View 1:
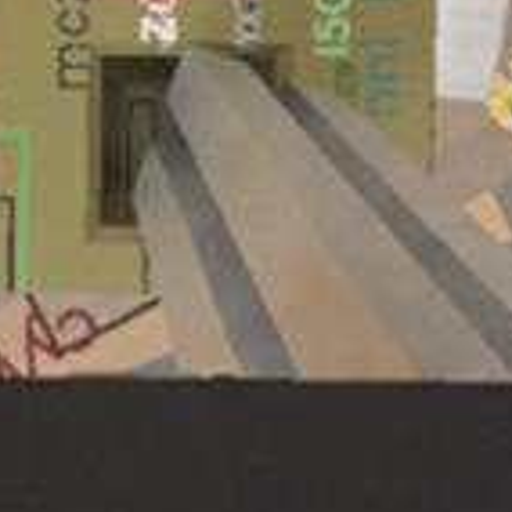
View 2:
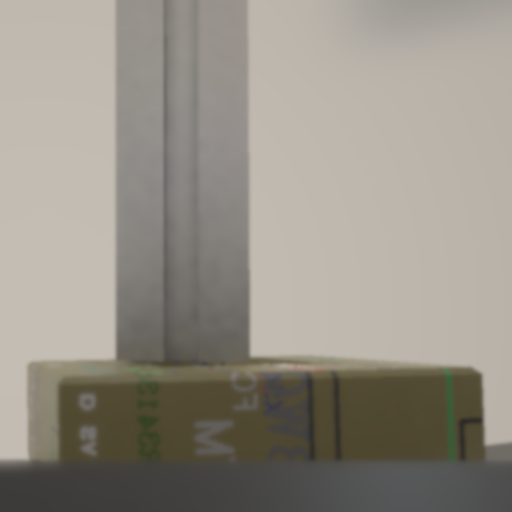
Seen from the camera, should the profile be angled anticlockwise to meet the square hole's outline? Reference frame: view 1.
Yes
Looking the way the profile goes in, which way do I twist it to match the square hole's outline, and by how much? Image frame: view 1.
Counterclockwise, 19°
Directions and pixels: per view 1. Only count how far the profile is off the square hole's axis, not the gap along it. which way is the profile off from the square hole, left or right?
right
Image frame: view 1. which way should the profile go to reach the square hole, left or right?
left
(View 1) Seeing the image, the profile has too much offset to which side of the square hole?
The right
